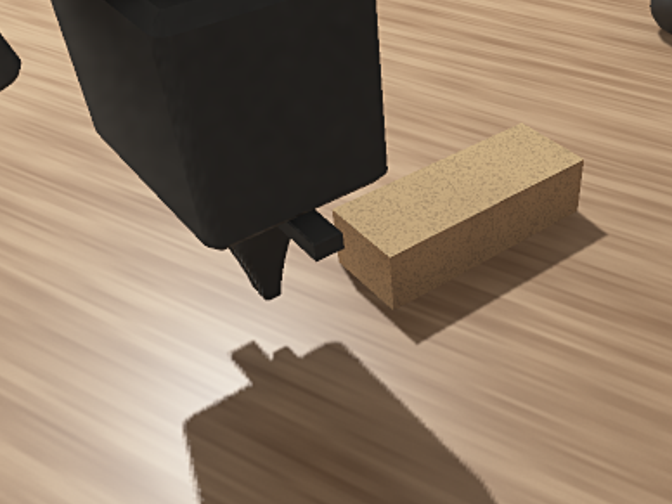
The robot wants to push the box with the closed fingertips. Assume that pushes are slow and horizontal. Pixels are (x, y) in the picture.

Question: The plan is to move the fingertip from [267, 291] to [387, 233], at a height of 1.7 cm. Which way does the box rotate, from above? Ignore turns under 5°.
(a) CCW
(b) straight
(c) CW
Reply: b
